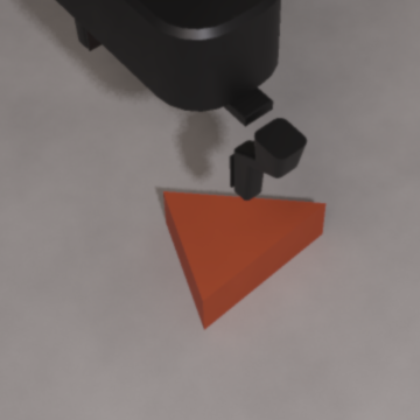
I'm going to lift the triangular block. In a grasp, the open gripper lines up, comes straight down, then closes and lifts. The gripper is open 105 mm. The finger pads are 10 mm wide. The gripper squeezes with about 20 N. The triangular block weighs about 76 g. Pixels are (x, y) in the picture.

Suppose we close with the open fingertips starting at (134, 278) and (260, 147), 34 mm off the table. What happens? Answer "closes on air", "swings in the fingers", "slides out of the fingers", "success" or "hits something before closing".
closes on air
